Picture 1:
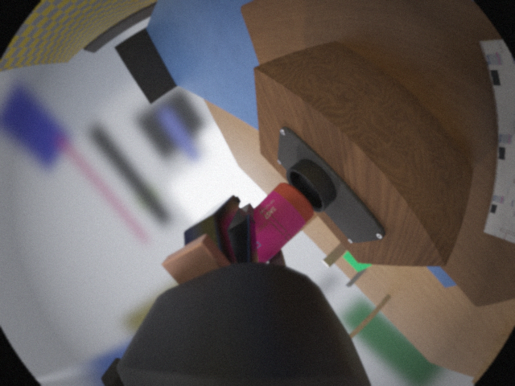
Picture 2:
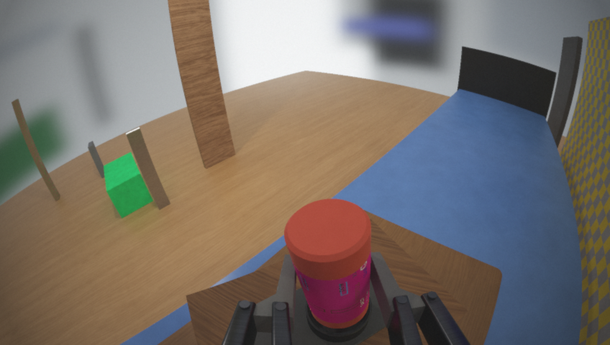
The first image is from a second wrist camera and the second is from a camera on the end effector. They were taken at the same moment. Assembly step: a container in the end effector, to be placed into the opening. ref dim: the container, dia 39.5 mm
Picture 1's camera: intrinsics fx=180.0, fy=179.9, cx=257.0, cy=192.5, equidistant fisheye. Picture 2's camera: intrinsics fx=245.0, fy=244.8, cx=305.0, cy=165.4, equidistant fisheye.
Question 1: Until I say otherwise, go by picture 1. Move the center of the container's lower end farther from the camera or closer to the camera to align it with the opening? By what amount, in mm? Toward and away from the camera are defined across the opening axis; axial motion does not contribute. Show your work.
Picture 1: leading end at (298, 198), opening at (303, 191)
Picture 2: leading end at (339, 303), opening at (338, 306)
Let g be the gap along the axis, d the offset away from picture 1's camera, and s the offset downward in picture 1
s ≈ 0.8 mm
In picture 1 it looks 7.1 mm out along the axis: 0.94 g + 0.35 d = 7.1
In picture 2 it looks 1.7 mm out along the axis: 0.42 g + 0.78 d - 0.46 s = 1.7
Solving: g = 8.2 mm, d = -1.8 mm
Answer: farther, 1.8 mm
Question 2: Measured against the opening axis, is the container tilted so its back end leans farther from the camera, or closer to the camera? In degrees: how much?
farther, 4°
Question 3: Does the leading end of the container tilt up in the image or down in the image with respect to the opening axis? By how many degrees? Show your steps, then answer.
Leading end at (298, 198)
30 mm back along its center line: (272, 223)
If it were straight, that would be at (270, 220)
The difference has a component of 3.3 px down in the image
At about 1.22 px/mm, that's 3.3 / 1.22 = 2.7 mm
Its back end leans asin(2.7 / 30) = 5° that way, so its leading end points up in the image
Answer: up, 5°
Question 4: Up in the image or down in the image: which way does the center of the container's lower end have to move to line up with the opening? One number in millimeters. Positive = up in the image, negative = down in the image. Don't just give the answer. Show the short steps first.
Leading end at (298, 198), opening at (303, 191)
Gap along the axis ≈ 8.2 mm
Pushed straight in, it lands at (304, 192)
Its miss has a component of 0.9 px down in the image
Scale that way ≈ 1.16 px/mm
Offset = 0.9 / 1.16 = 0.8 mm
Answer: 0.8
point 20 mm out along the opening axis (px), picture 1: (286, 206)
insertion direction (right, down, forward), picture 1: [0.78, -0.61, 0.16]
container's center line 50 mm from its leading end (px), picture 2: (332, 262)
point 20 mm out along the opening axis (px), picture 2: (340, 293)
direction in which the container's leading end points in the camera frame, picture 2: [0.17, 0.85, 0.50]
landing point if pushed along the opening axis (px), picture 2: (338, 308)
